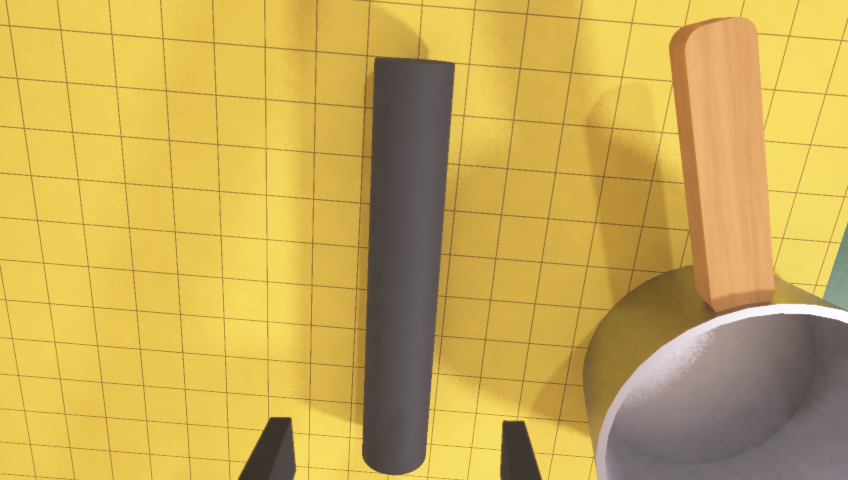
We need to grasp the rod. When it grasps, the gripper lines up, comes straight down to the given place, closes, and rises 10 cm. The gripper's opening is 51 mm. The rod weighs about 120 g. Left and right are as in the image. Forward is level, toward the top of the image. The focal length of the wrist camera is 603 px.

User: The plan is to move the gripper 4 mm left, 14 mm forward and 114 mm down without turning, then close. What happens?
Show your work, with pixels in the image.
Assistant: Open fingertips: [345, 239] and [467, 239]
Their height above the table: 16 mm
Way in: clear.
The fingers overlap it by 15 mm from their tips.
Width at the pads: 31 mm
Once gripped, the pads press on it about 5° from head-on.
Weight: about 120 g
Center of mass: [403, 279], 19 mm horizontally from the middle of where it's gripped
The pads can hold that.
Answer: It's held firmly, and lifts cleanly.
